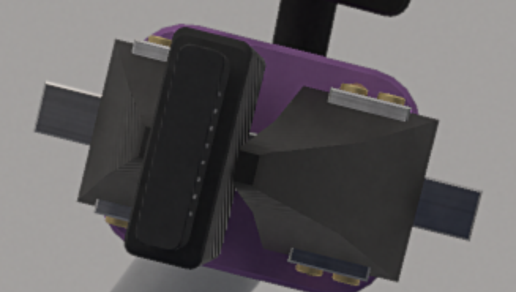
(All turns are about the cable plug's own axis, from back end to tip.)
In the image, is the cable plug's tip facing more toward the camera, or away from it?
toward
